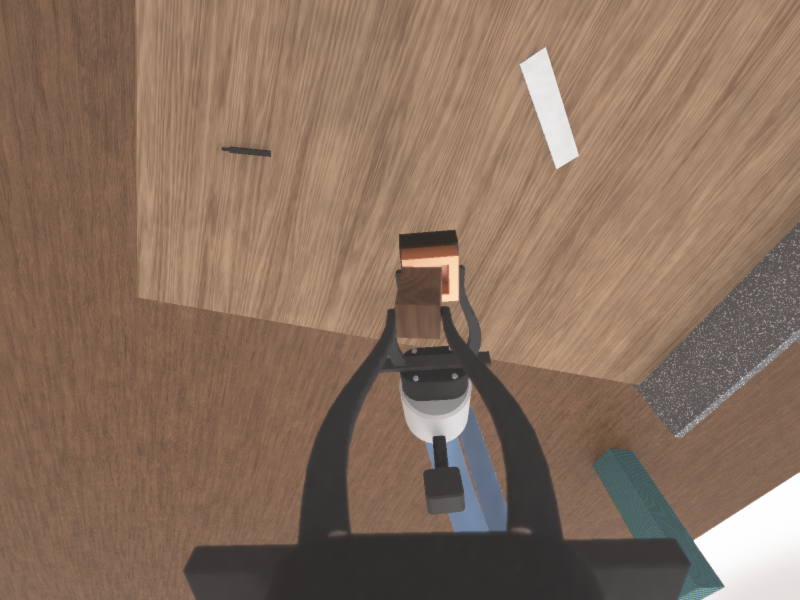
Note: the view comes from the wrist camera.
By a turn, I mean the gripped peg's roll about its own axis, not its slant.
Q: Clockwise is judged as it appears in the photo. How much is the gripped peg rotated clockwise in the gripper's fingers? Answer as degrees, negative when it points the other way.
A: 0
